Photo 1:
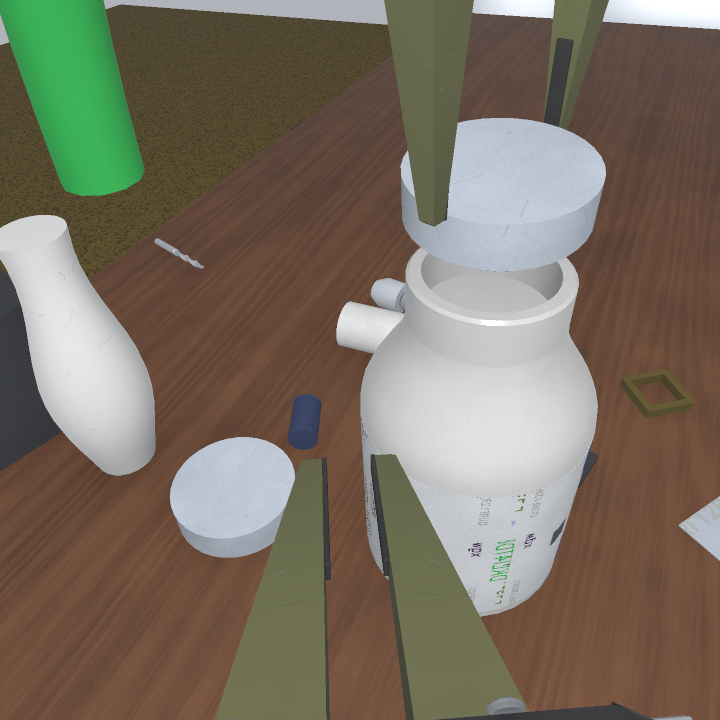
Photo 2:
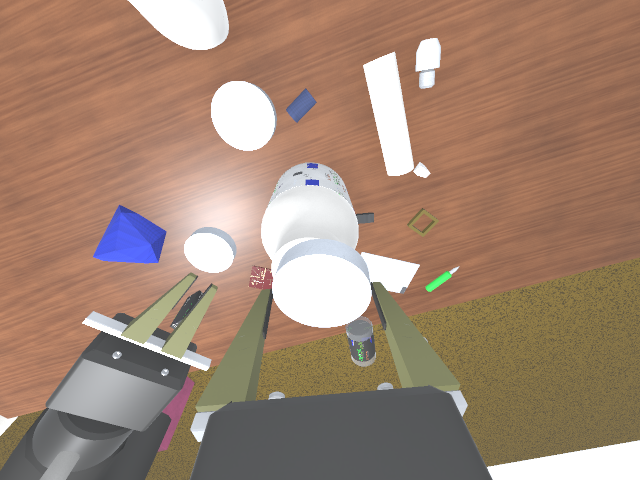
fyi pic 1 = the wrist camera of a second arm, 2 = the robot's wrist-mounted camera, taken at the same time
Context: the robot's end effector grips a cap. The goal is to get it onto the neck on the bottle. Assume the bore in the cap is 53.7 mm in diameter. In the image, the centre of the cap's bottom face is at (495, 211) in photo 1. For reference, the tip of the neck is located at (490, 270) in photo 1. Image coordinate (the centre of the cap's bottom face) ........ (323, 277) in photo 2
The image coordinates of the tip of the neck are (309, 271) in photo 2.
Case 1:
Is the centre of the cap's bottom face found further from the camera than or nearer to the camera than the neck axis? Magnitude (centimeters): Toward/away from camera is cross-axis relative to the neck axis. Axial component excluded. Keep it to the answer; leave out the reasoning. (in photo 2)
nearer, 0.59 cm
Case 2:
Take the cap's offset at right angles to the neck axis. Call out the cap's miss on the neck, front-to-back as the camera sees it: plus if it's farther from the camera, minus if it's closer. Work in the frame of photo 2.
-5.9 mm
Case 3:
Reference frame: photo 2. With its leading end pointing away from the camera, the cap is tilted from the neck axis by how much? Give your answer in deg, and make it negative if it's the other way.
-2.6
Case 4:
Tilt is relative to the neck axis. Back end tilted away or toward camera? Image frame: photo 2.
away
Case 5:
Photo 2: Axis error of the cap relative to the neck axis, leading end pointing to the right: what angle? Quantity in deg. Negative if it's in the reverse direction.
5.6
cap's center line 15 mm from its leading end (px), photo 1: (500, 167)
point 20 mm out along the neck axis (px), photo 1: (497, 211)
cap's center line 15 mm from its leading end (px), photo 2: (321, 294)
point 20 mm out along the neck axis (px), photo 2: (309, 290)
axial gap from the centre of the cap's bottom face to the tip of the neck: 1.43 cm
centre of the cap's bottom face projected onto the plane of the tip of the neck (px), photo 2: (322, 264)
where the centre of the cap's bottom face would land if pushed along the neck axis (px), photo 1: (491, 252)
